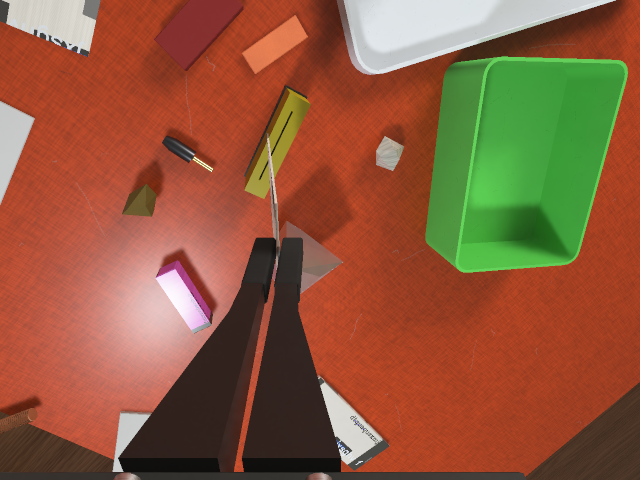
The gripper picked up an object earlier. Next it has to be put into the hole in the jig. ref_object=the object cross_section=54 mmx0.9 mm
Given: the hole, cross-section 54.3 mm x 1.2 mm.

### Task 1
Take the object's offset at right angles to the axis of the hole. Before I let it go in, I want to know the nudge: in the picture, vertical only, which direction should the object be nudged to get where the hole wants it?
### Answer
Up
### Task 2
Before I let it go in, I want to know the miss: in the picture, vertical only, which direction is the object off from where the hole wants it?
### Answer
Down
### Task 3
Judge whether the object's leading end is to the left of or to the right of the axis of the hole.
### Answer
left
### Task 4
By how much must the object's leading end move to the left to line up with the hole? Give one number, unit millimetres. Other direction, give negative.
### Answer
-5.2
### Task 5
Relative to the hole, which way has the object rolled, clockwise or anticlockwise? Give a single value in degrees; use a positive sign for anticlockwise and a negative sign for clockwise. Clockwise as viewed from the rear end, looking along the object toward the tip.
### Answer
28
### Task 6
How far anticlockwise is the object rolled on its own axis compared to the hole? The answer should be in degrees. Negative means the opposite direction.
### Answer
28
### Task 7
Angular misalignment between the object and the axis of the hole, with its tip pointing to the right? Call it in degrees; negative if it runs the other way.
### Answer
-1
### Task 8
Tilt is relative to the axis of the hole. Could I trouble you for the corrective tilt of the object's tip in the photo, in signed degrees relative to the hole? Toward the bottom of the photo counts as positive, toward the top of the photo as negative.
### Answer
+5°
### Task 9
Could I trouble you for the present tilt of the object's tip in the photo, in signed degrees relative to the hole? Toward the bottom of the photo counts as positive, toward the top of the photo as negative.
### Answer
-5°
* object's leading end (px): x=270, y=179
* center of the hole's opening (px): x=275, y=146
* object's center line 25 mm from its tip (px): x=272, y=198
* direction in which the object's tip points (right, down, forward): [-0.15, -0.52, 0.84]
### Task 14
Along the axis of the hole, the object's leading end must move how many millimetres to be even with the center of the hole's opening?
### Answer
Unclear when looking along the axis: about 53 to 82 mm. A side view would help.
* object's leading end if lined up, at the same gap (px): x=278, y=169
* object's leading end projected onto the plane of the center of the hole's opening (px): x=268, y=154
